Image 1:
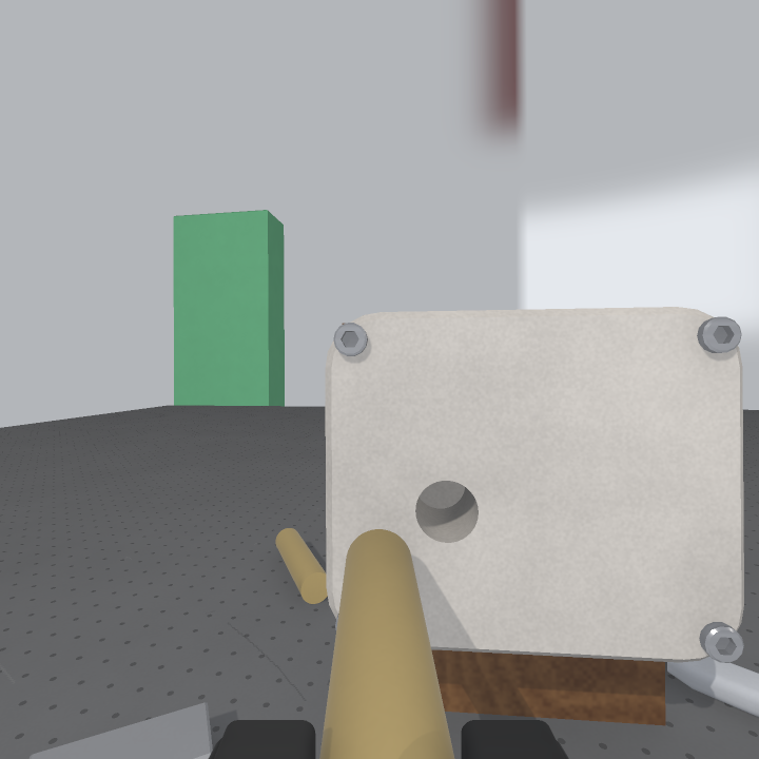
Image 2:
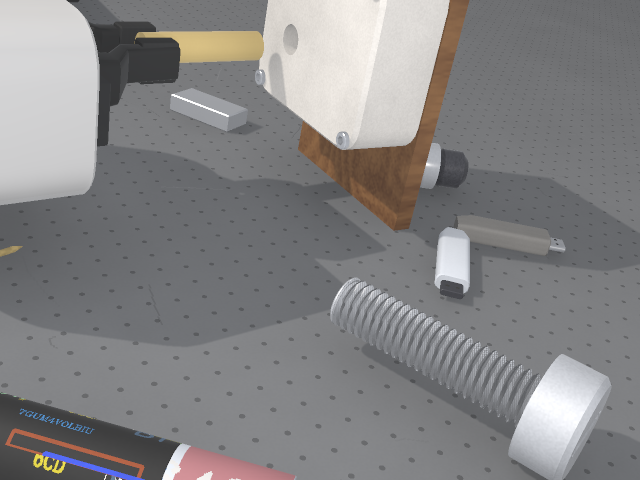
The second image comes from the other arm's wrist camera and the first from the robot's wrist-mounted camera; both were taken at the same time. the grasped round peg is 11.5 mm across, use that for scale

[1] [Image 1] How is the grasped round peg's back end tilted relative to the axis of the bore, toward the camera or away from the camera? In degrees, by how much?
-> 0°
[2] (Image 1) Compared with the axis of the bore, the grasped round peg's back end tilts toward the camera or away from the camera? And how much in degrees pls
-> 0°
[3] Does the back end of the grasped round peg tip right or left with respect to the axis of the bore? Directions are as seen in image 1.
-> Right
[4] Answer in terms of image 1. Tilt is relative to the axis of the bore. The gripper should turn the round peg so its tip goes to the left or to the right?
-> So the tip goes to the right.
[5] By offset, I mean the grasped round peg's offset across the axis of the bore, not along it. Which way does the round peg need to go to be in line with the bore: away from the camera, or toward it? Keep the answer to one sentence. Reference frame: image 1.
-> It needs to go toward the camera.
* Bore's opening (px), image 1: (446, 511)
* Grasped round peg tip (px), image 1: (378, 562)
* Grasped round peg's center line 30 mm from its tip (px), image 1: (383, 687)
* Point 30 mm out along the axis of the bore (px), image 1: (466, 591)
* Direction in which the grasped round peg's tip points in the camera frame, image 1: [0.00, 0.00, 1.00]
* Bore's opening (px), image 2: (290, 39)
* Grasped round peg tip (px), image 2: (256, 45)
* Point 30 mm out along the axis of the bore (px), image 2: (221, 38)
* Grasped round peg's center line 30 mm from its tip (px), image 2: (189, 47)
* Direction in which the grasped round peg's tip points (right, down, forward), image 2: [0.80, -0.17, 0.58]
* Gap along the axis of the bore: 8.0 mm
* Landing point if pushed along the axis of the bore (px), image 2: (273, 45)
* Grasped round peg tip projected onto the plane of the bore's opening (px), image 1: (382, 543)
